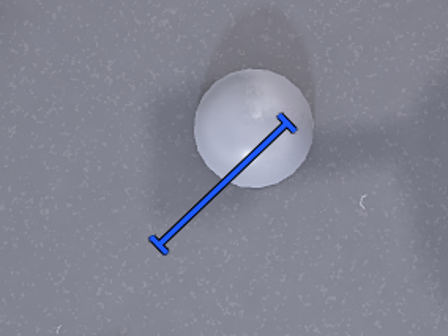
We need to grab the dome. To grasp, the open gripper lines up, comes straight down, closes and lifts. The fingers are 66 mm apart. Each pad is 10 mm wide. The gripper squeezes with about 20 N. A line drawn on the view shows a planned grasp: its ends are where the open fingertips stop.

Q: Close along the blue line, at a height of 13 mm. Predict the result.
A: A finger hits the dome on the way in.
